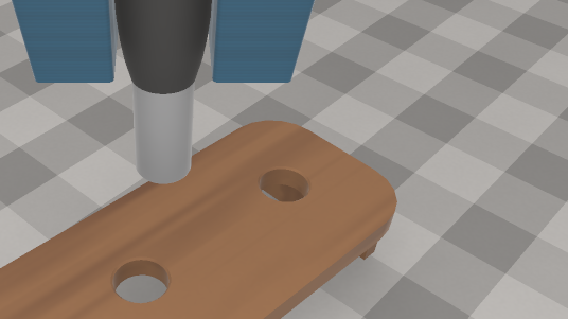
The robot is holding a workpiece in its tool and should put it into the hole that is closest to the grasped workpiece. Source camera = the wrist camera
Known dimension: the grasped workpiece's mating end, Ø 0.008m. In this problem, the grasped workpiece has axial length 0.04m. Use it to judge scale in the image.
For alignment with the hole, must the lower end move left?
Yes
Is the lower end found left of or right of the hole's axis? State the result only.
Right
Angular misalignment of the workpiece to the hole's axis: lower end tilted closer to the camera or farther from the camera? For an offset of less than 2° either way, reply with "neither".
neither
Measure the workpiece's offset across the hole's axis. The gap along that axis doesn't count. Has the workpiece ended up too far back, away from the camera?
Yes
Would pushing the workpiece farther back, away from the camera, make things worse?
Yes
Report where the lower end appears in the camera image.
(163, 165)
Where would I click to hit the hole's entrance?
(140, 279)
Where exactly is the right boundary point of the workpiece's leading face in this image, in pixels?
(189, 165)
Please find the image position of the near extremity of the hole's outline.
(140, 301)
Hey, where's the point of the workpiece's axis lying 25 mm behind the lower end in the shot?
(163, 2)
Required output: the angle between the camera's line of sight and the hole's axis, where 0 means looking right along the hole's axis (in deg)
40°
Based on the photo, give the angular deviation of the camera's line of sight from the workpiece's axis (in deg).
49°
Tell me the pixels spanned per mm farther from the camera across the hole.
5.1
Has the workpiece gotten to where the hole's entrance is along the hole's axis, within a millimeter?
No
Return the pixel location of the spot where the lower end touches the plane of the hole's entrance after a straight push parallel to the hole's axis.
(163, 234)
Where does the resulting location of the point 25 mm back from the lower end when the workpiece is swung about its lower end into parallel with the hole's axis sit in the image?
(163, 2)
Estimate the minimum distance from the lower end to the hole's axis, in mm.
10 mm
